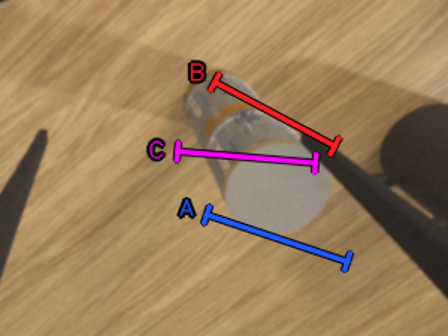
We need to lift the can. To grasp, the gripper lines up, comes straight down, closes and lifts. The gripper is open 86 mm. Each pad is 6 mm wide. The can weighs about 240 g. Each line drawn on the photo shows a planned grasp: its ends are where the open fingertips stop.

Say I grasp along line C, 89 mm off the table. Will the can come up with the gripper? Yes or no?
Yes
